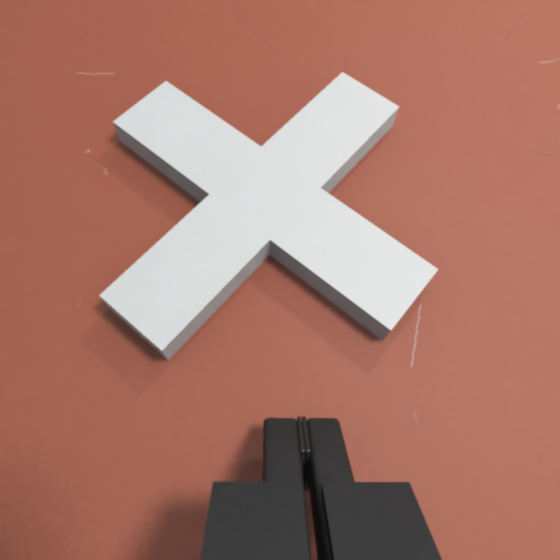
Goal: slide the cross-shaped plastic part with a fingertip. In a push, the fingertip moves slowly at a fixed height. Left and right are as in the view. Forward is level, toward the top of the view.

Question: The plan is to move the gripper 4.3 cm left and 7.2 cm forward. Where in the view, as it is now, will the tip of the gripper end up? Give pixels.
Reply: (176, 222)

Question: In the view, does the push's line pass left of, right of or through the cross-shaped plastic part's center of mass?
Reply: Left of it

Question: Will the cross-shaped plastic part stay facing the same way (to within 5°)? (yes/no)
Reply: no
